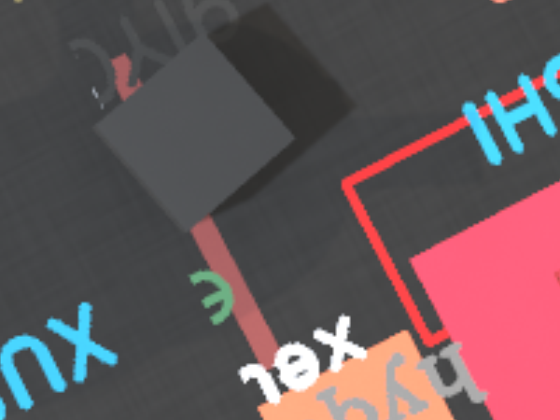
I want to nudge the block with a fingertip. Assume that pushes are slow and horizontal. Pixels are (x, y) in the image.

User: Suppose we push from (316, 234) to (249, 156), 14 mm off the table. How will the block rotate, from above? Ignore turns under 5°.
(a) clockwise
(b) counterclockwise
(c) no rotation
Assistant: b
